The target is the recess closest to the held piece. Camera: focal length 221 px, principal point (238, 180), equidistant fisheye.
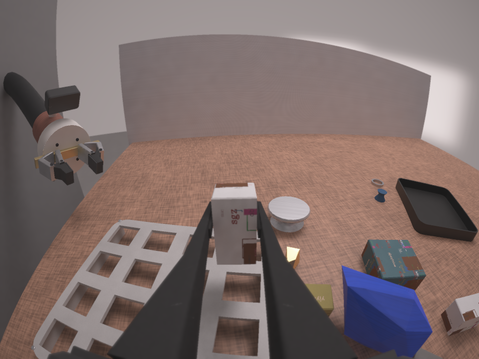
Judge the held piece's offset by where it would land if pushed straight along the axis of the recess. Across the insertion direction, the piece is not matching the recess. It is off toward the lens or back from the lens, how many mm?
Back from the lens, 5.9 mm.

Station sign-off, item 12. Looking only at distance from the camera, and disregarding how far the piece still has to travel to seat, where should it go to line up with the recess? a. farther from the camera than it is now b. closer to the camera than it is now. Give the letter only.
b

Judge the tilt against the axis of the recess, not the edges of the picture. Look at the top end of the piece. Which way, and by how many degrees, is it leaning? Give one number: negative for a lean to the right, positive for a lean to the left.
+2°

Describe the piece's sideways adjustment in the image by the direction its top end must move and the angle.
Right, 2°

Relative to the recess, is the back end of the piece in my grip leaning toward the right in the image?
No

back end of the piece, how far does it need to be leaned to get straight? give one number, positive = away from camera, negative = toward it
-9°

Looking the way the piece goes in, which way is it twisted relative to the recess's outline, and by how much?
Counterclockwise, 5°

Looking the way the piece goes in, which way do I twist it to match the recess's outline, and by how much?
Clockwise, 5°

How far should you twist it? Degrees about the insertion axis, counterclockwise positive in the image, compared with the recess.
-5

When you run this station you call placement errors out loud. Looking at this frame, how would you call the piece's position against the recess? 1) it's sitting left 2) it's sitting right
1

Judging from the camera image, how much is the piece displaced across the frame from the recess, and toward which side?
4.5 mm toward the left

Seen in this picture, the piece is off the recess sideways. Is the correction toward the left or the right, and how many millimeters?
Toward the right, 4.5 mm
